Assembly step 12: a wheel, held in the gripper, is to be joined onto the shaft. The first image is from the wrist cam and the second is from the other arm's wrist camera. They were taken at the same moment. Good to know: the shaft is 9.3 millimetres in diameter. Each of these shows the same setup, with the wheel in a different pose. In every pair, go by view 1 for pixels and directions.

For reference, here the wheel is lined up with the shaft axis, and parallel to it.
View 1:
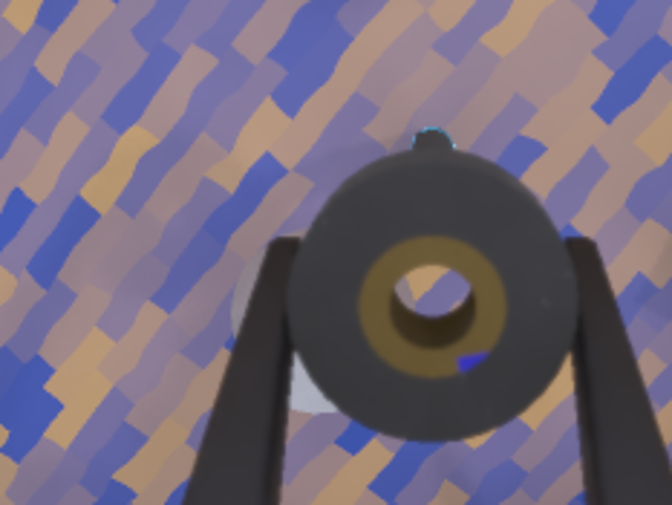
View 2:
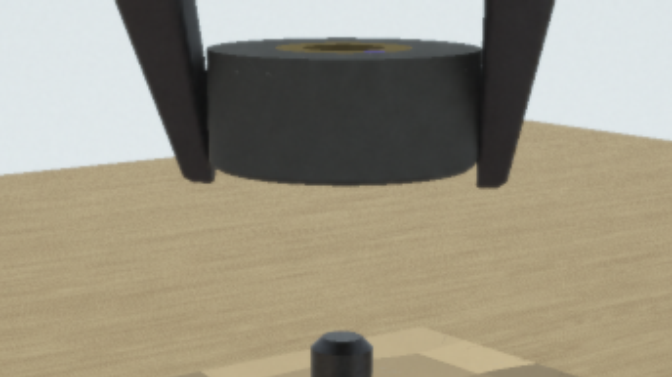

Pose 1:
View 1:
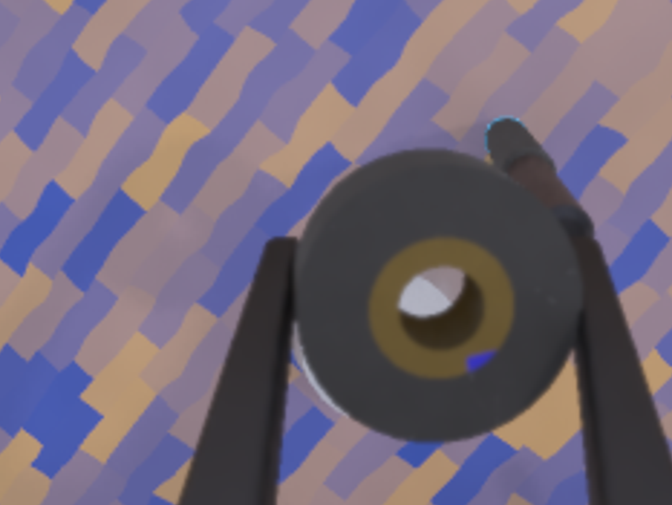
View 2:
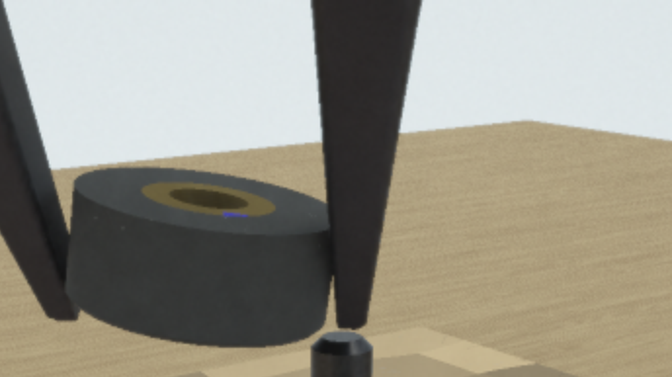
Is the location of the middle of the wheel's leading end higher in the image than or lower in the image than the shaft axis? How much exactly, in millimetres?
Lower, 5.0 mm
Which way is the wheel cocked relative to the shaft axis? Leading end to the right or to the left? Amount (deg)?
Left, 9°
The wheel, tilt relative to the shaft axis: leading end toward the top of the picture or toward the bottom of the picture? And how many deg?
Up, 1°
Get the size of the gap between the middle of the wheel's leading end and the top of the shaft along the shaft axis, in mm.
5.1 mm

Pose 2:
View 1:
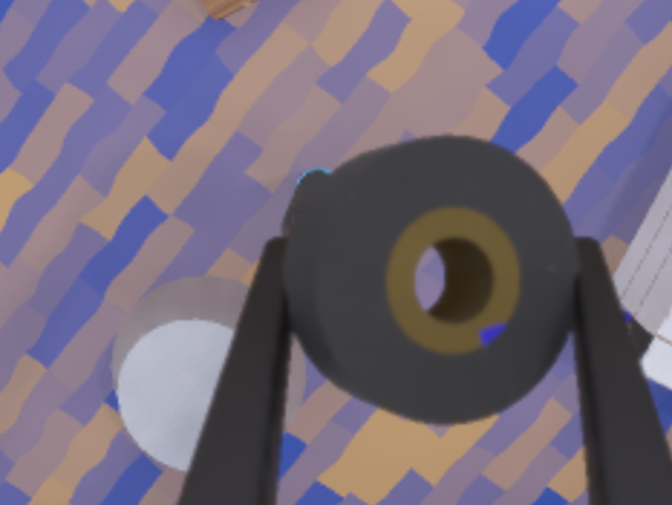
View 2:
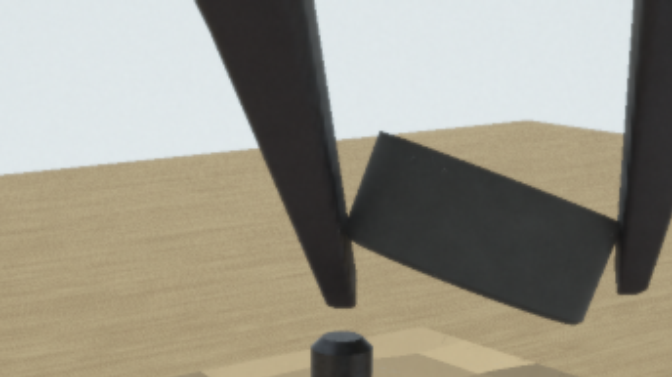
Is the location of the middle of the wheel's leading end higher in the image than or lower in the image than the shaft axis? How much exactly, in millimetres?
Higher, 4.4 mm
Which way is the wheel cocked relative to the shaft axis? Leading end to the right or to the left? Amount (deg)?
Left, 19°
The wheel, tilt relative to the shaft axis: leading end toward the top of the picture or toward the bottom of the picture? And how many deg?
Down, 9°
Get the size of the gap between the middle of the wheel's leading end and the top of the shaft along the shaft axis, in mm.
7.9 mm

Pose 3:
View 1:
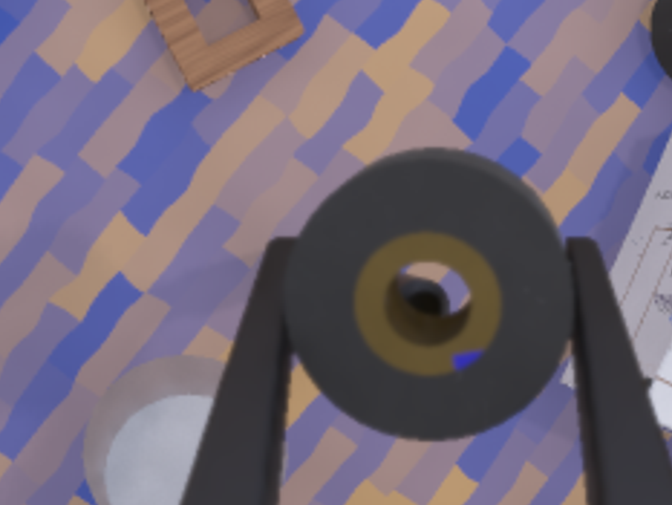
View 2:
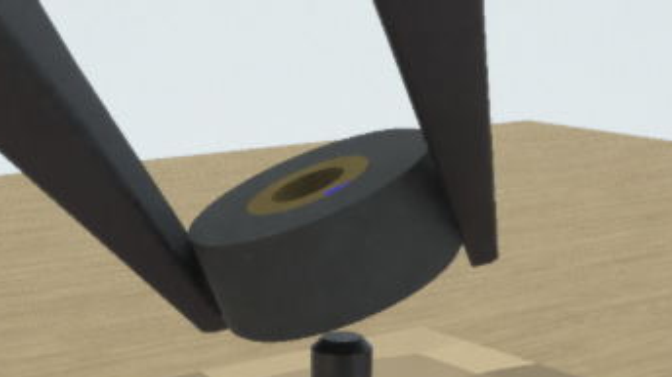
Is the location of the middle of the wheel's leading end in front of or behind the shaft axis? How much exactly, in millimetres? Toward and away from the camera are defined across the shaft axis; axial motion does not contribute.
In front, 1.7 mm
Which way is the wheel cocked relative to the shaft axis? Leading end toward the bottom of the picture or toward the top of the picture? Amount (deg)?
Up, 14°
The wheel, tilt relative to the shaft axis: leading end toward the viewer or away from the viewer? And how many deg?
Away, 17°
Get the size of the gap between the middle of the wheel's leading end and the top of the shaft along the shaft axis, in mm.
7.0 mm

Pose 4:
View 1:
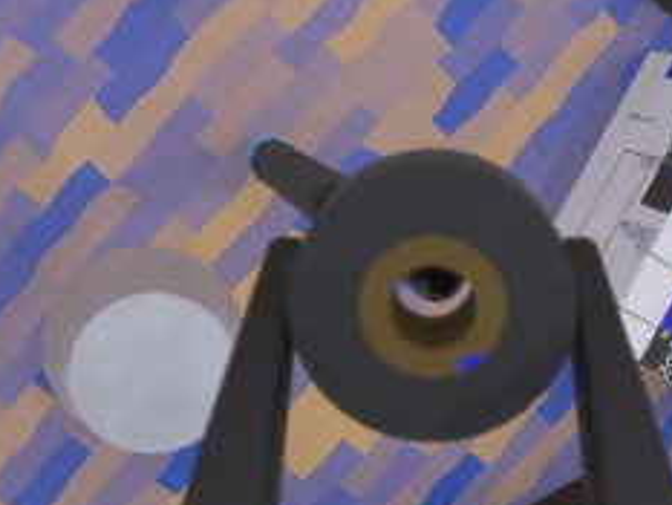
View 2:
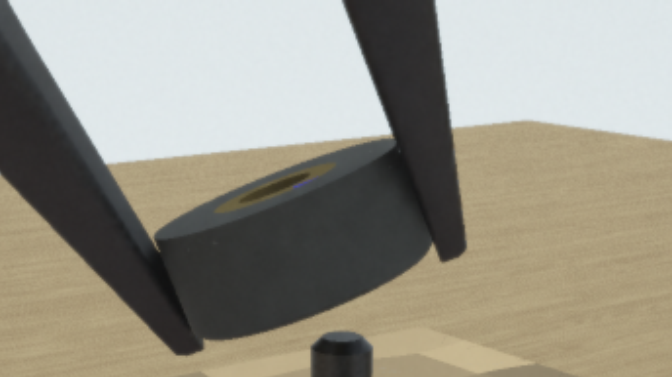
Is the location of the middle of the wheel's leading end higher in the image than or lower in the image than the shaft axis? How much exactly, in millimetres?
Higher, 1.8 mm
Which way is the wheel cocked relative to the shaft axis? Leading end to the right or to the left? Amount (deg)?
Right, 21°
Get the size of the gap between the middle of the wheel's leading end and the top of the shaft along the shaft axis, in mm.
6.6 mm
